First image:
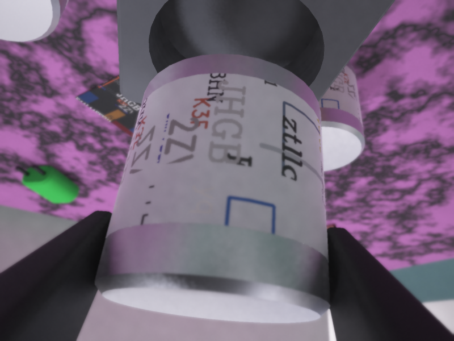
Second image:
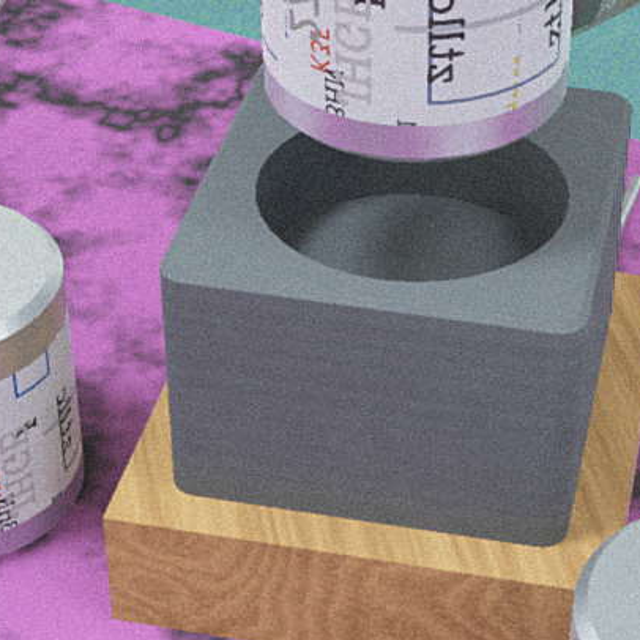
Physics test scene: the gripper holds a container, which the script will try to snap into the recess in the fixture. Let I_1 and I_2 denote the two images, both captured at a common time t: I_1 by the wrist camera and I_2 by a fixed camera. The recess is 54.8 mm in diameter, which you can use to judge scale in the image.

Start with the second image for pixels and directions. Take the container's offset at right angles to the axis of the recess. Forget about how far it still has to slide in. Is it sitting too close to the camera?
Yes
